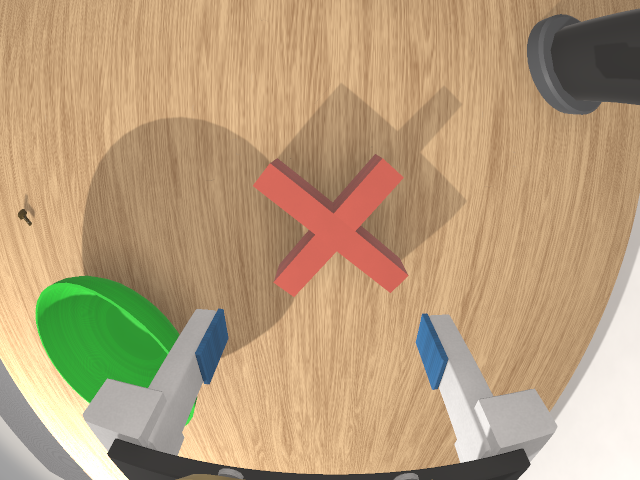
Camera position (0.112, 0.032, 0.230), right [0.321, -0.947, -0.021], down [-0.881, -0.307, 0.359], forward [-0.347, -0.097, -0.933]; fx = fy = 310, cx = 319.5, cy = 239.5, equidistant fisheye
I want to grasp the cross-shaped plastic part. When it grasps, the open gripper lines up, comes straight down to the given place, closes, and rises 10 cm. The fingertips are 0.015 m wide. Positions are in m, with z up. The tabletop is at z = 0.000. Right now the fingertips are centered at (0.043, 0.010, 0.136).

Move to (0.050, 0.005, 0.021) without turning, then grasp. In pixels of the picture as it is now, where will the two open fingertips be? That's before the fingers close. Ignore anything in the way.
(282, 221) and (386, 224)

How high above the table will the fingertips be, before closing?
0.021 m

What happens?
It's held firmly, and lifts cleanly.

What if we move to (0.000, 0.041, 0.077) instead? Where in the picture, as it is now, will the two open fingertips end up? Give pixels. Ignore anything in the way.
(195, 303) and (314, 309)

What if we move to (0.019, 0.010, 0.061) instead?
(252, 282) and (371, 285)

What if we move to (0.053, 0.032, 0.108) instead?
(204, 256) and (369, 260)

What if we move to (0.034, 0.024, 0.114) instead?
(208, 301) and (369, 307)
